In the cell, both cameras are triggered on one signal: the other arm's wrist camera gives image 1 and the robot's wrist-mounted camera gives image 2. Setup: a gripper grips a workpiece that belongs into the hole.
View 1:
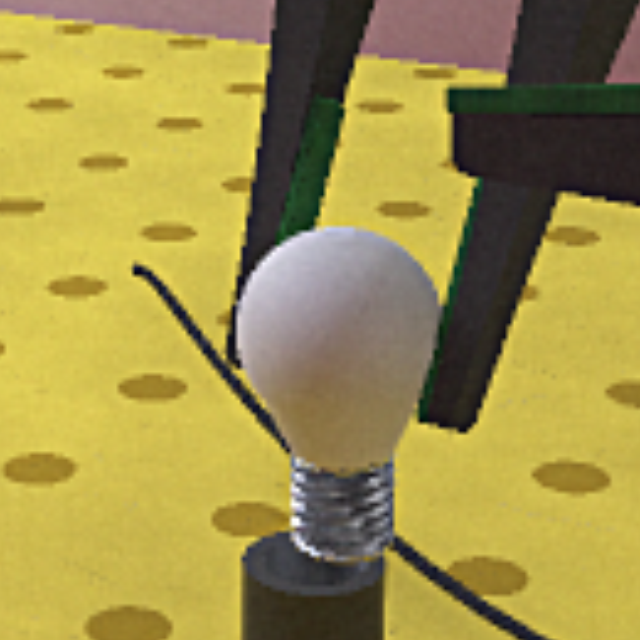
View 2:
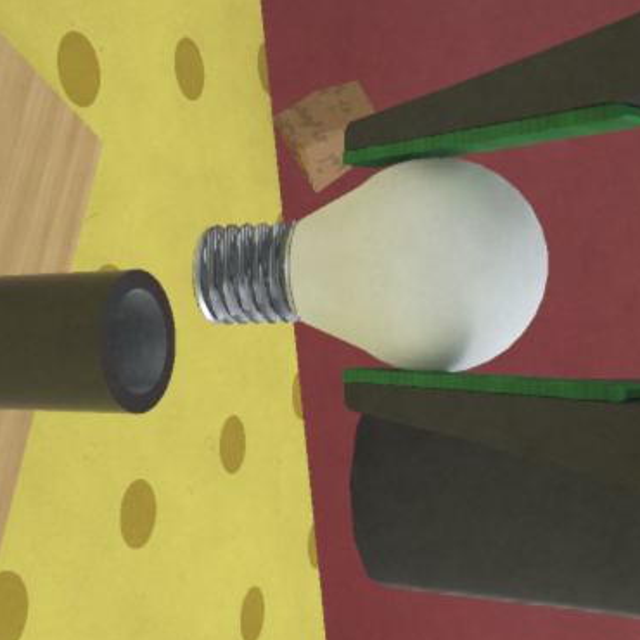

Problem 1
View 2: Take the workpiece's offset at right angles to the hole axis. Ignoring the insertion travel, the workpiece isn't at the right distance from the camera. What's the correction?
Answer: Bring it closer to the camera.
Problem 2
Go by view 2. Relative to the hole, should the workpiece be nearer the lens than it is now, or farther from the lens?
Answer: Nearer
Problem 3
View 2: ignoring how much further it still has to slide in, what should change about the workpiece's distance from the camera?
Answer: make it closer
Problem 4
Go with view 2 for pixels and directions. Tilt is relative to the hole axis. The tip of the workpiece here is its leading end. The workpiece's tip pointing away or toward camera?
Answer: toward
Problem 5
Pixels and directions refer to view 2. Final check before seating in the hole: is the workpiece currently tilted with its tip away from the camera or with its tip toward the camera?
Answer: It is tilted with its tip 3° toward the camera.
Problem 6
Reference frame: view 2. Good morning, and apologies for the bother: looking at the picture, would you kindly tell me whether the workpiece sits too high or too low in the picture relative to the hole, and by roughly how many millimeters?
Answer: Too high, by 8.9 mm
